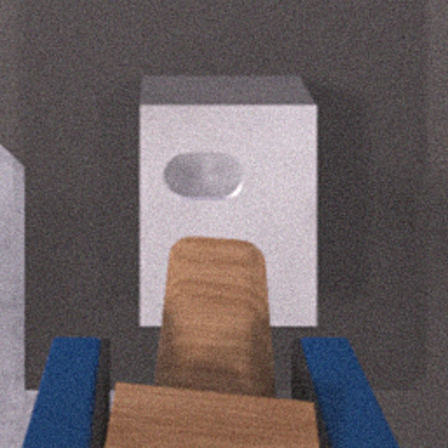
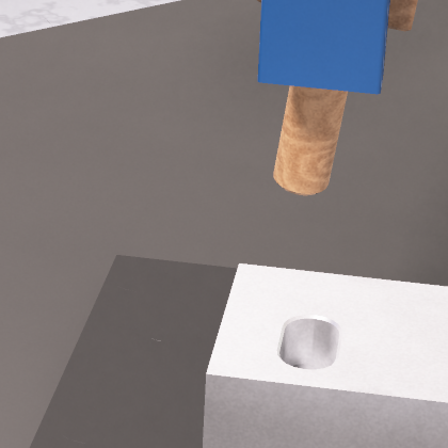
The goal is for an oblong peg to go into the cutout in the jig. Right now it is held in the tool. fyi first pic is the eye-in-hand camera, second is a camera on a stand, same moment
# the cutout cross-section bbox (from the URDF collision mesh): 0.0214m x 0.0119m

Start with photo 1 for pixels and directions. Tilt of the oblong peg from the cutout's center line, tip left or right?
right
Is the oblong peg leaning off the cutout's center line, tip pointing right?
yes
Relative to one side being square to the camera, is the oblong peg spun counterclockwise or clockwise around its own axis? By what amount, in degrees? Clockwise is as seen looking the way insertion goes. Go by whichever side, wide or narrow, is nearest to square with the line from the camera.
counterclockwise, 1°
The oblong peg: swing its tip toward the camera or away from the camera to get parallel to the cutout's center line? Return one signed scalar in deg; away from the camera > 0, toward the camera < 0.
5
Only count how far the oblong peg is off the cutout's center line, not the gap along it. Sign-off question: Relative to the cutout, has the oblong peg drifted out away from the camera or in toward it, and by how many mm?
In toward the camera, 4.2 mm
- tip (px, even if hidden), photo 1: [217, 257]
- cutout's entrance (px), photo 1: [203, 176]
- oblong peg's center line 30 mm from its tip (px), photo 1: [214, 393]
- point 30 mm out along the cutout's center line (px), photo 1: [213, 247]
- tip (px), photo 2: [302, 171]
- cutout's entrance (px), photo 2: [310, 341]
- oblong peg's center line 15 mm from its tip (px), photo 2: [315, 108]
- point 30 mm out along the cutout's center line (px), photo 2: [320, 215]
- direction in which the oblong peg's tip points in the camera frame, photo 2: [-0.15, 0.85, 0.51]
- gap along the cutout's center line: 39.7 mm
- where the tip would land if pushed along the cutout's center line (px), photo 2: [290, 339]
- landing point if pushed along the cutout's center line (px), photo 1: [203, 161]
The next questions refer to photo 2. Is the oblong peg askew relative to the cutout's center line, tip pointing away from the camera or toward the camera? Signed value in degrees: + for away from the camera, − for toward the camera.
7
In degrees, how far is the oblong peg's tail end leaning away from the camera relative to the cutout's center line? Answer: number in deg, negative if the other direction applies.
-7
